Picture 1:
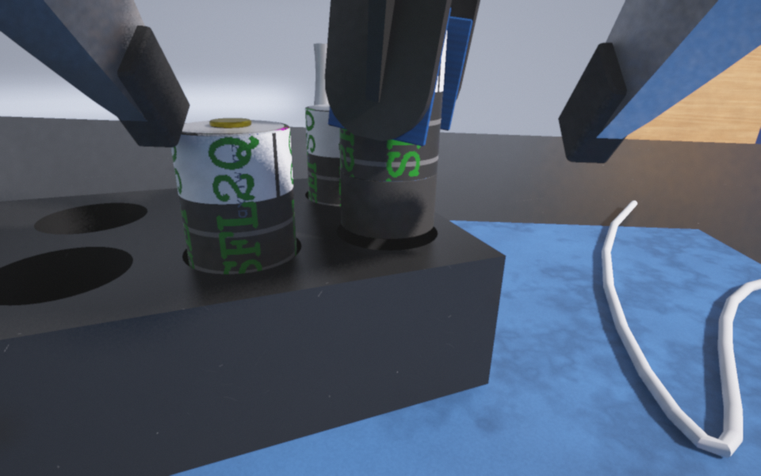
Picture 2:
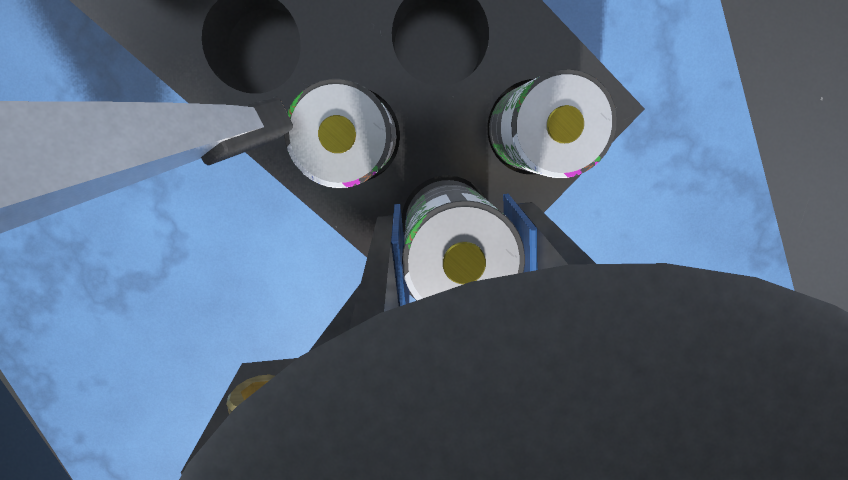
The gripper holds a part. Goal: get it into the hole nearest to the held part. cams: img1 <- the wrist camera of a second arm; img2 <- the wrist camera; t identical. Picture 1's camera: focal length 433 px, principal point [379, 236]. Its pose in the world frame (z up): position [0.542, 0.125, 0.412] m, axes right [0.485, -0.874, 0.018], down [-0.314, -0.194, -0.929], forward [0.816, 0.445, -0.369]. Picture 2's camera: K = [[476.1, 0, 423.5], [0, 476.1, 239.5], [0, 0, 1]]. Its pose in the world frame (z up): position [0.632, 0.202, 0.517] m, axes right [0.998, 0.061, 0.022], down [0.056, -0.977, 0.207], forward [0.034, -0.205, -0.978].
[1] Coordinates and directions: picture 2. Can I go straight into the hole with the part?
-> Yes. It's lined up and straight, so slide it straight in.
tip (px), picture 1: [387, 222]
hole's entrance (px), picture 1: [387, 230]
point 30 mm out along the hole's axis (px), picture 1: [390, 121]
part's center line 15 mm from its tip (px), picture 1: [388, 170]
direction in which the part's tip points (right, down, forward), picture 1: [-0.02, 0.93, 0.37]
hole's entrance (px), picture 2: [446, 220]
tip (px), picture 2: [447, 221]
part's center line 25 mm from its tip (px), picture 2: [453, 238]
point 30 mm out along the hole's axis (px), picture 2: [454, 240]
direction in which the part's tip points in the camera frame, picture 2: [-0.02, -0.21, 0.98]
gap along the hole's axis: 2.2 mm
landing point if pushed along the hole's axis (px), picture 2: [446, 220]
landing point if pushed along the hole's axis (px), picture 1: [387, 230]
